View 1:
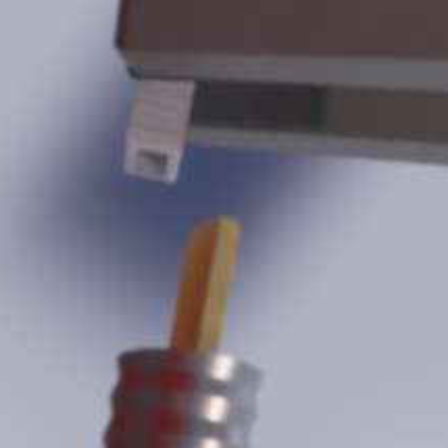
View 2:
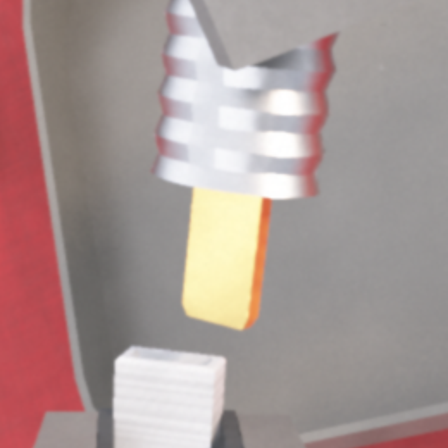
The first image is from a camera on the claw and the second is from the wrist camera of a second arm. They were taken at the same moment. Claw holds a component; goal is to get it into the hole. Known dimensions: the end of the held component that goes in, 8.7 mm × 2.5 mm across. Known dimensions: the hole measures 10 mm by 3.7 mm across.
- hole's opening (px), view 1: [150, 163]
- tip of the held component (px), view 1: [214, 225]
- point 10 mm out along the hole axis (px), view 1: [133, 248]
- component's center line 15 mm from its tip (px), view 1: [191, 358]
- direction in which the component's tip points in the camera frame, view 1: [0.17, -0.97, 0.15]
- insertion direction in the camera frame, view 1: [0.20, -0.97, 0.10]
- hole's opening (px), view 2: [171, 357]
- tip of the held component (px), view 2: [218, 320]
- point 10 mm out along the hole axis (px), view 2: [175, 278]
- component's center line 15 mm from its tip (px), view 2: [232, 190]
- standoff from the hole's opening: 7.4 mm
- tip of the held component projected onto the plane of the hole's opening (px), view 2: [215, 382]
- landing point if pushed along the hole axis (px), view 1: [227, 160]
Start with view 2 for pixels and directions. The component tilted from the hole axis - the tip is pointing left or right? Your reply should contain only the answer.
left
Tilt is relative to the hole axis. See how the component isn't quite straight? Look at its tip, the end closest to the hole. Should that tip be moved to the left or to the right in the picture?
Right
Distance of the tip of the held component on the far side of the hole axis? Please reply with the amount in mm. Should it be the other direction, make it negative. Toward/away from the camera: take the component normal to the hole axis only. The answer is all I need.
-9.8
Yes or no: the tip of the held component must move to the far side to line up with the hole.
yes
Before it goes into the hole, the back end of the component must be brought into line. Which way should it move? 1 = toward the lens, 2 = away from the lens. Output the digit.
2
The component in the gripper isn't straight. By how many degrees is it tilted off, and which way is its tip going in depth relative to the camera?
2°, tip away from the camera
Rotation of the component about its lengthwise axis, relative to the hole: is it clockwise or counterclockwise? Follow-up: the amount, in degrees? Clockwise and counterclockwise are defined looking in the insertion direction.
19° clockwise
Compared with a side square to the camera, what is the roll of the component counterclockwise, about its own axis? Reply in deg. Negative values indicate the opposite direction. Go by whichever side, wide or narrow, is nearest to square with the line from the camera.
-30
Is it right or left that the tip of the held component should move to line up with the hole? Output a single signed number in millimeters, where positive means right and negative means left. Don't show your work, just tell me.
-5.4
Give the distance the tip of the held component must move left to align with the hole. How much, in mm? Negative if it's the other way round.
+5.4
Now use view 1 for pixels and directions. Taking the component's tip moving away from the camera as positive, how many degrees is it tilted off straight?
3°
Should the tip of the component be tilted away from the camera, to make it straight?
No
